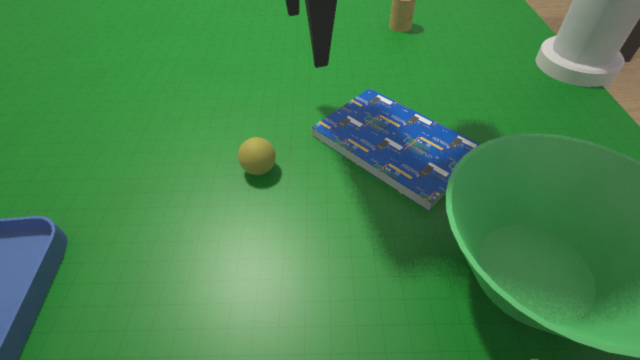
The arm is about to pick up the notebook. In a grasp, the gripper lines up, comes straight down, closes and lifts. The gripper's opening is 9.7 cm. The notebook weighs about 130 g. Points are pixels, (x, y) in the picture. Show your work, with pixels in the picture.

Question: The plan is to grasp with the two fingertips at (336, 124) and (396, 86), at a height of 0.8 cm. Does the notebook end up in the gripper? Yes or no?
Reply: Way in: a finger hits the notebook at (339, 123).
Answer: No
